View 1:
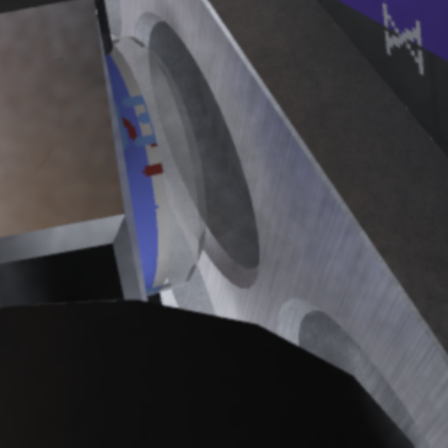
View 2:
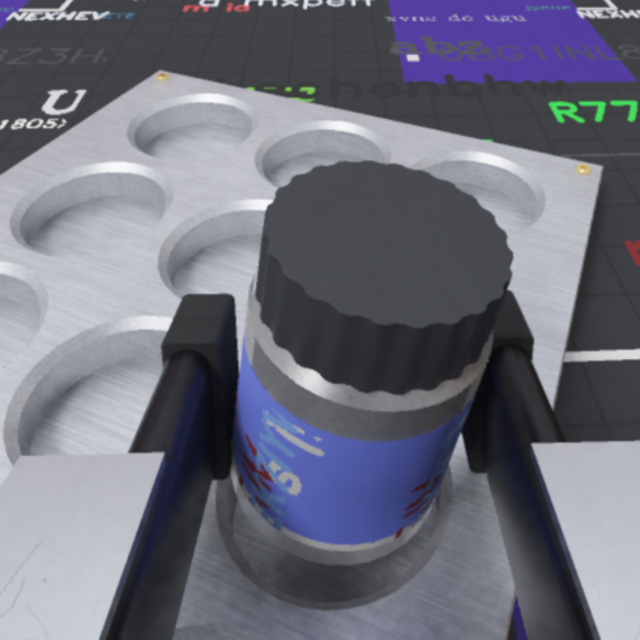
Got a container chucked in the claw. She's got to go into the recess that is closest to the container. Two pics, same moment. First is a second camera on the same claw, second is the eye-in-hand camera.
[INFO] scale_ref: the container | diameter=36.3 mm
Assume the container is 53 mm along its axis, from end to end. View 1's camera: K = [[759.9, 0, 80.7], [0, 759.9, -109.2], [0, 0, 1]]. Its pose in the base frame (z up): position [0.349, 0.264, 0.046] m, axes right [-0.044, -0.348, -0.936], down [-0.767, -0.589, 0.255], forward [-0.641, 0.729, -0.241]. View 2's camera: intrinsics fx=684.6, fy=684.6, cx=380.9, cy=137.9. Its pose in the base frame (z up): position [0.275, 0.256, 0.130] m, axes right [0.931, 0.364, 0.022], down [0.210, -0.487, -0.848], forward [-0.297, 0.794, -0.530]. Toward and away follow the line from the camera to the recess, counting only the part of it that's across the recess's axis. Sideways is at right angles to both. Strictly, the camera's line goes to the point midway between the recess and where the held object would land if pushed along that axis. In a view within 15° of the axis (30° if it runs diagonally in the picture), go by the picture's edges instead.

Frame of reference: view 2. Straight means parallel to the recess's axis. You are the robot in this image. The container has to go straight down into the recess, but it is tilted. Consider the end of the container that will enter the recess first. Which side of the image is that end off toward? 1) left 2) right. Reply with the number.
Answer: 1

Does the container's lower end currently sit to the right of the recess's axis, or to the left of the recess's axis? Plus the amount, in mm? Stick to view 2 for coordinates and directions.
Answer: 0 mm

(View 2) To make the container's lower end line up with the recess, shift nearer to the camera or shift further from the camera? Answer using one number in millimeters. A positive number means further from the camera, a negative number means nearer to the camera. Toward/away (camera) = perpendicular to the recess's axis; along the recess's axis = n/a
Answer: 0

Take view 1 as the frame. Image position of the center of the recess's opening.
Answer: (187, 144)

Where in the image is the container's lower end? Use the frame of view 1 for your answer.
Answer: (159, 153)

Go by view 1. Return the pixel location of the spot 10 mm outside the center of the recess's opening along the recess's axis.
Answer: (127, 166)

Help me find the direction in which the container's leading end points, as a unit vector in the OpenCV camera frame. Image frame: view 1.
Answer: [0.96, -0.10, 0.28]

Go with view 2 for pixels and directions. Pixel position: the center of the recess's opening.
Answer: (335, 479)

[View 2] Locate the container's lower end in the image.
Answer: (334, 462)

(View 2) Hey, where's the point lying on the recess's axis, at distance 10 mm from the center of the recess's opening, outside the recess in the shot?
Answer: (334, 445)

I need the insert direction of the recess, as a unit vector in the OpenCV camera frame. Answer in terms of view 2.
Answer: [-0.02, 0.85, 0.53]

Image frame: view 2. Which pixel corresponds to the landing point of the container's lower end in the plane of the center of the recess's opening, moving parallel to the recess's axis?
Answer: (335, 477)

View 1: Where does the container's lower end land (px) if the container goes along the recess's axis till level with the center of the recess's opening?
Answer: (186, 143)
